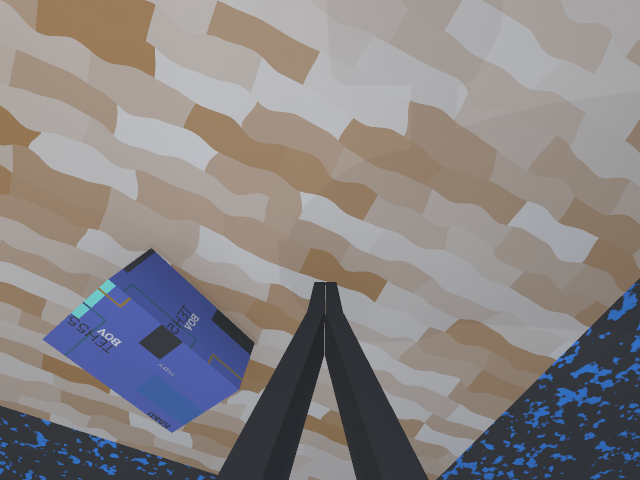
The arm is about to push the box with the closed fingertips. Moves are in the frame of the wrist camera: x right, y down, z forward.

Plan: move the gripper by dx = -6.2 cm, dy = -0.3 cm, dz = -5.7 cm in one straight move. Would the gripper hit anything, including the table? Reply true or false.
false
